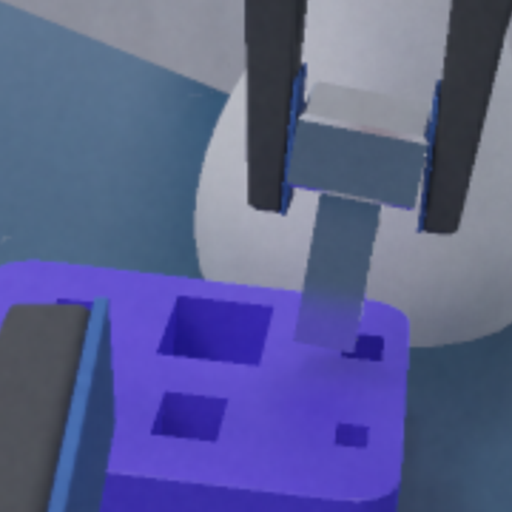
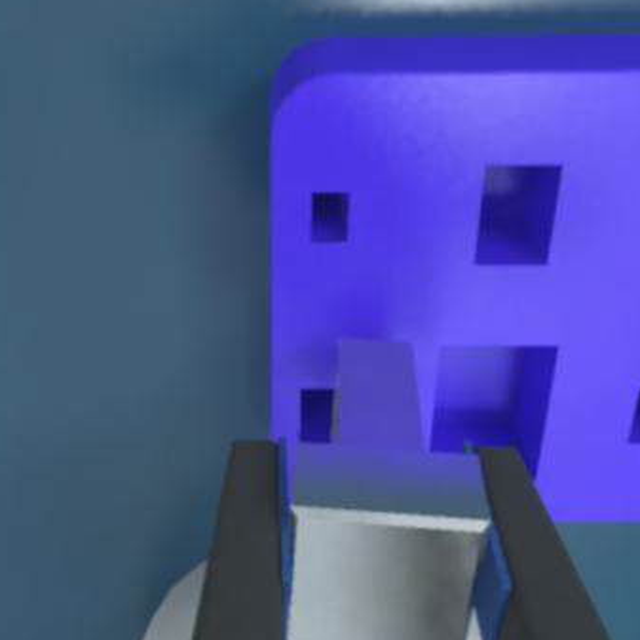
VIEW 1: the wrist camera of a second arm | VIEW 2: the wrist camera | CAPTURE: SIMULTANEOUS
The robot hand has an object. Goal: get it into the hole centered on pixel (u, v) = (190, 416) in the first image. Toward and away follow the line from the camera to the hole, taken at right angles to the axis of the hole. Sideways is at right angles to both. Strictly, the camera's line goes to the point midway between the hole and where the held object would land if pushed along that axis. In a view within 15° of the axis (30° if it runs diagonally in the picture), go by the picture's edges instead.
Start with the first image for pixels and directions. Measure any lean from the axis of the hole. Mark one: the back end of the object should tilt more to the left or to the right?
left
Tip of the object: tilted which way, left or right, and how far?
4° to the left
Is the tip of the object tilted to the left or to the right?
The tip is tilted to the left.
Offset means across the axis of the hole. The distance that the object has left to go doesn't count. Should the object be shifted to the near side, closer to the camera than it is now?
Yes
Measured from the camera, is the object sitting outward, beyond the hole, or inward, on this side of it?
Outward
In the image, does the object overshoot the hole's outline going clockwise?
Yes.
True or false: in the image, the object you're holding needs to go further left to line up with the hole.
True
